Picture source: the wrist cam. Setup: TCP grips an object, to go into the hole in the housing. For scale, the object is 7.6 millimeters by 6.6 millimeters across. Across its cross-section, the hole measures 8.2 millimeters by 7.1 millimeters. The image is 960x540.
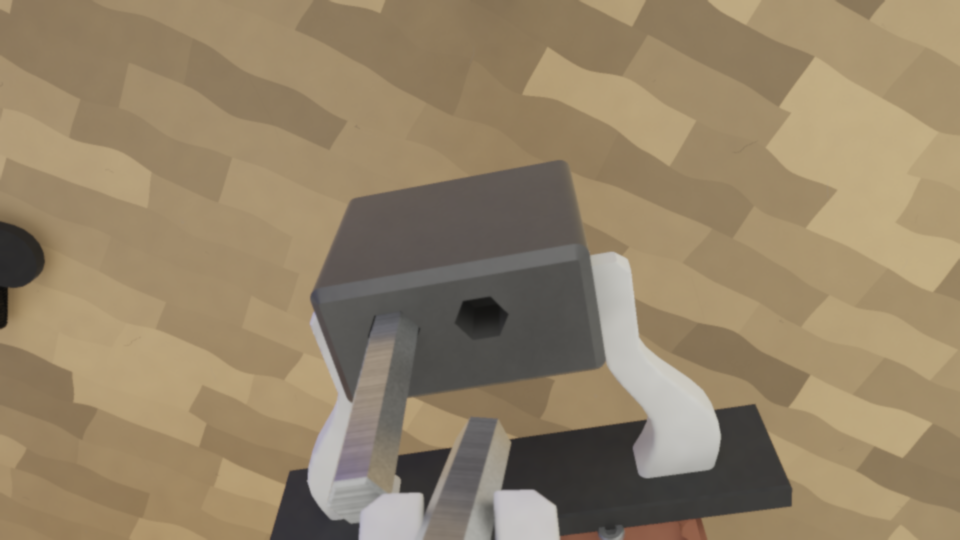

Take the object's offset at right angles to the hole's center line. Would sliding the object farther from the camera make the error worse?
Yes
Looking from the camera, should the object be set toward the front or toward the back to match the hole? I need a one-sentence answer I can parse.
It should be set toward the front.
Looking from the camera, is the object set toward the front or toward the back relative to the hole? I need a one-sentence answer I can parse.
It is set toward the back.
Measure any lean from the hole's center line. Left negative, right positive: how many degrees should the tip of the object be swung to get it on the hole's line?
-6°
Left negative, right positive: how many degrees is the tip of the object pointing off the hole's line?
6°
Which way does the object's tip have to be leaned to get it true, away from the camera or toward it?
Toward
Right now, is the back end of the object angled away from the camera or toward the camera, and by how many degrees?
Toward the camera, 21 degrees
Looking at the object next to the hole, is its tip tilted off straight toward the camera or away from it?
Its tip is tilted off away from the camera.
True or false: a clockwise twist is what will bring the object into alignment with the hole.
False
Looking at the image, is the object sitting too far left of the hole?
No
